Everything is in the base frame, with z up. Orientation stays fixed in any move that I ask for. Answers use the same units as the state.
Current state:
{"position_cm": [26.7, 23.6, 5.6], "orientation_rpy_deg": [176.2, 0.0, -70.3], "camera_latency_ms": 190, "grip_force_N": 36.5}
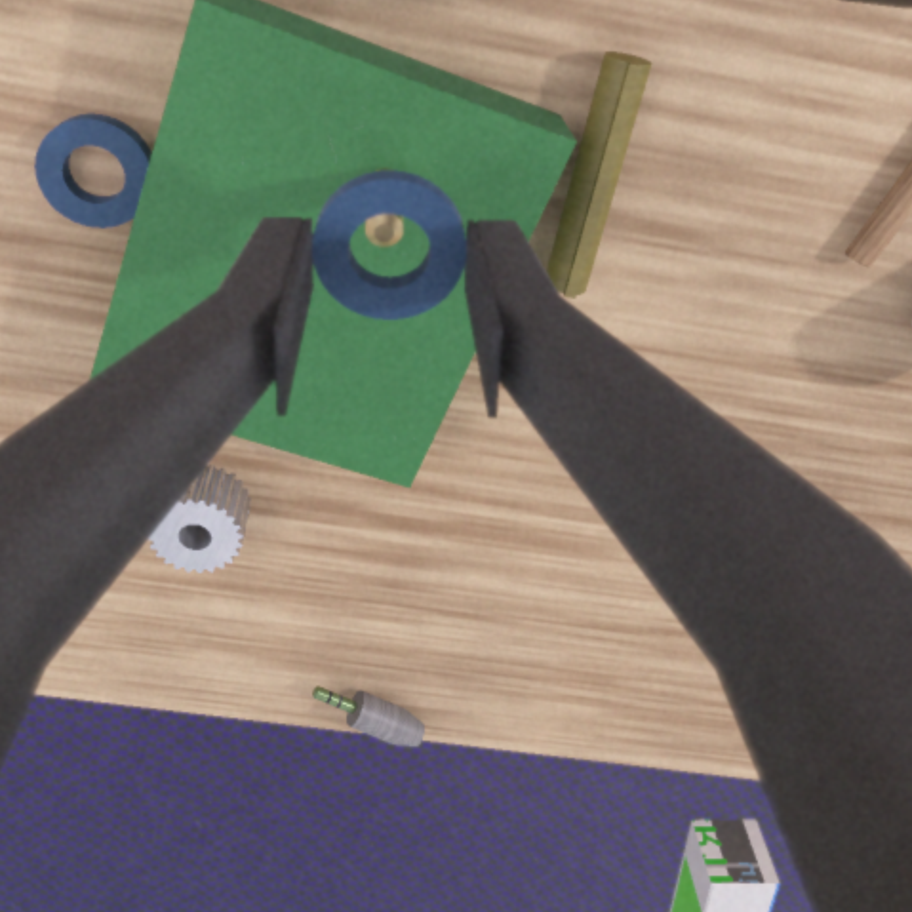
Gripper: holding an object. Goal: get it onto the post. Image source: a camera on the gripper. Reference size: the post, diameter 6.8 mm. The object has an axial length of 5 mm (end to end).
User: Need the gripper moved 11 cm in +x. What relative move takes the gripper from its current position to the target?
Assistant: [11.0, 0.0, 0.0]
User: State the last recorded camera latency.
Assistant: 190 ms
